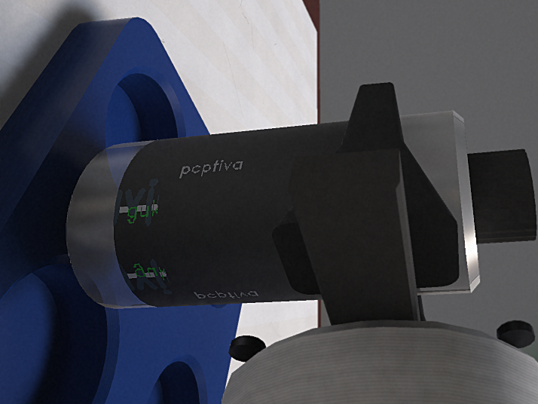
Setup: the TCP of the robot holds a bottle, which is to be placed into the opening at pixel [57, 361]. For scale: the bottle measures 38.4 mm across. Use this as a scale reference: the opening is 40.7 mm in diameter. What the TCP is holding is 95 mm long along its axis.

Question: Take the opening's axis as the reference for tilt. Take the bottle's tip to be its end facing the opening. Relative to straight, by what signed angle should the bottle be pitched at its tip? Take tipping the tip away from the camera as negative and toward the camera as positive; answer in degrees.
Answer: +4°

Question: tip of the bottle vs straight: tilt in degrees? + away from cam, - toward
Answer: +4°

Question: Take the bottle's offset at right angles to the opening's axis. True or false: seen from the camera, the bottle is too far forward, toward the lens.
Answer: False

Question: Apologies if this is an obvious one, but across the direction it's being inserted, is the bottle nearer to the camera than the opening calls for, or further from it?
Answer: further

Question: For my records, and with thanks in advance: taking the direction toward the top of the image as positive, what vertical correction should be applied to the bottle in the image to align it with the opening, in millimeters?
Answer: -29 mm

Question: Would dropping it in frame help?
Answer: Yes
